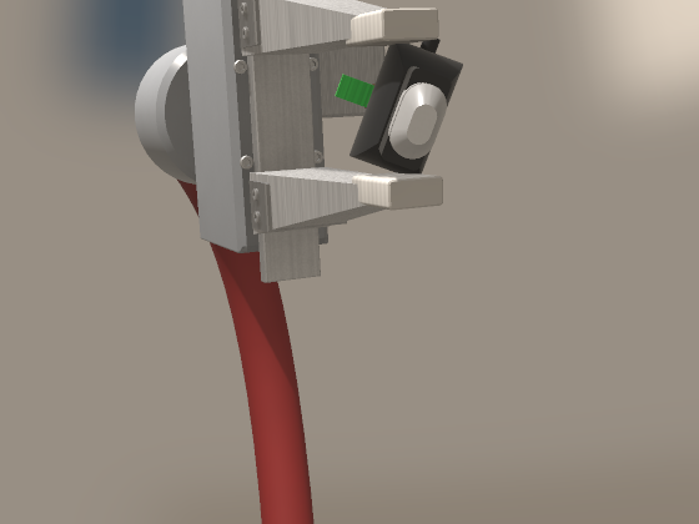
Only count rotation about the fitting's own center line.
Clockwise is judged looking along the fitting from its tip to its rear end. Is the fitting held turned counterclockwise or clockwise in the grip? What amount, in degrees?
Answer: 23° clockwise
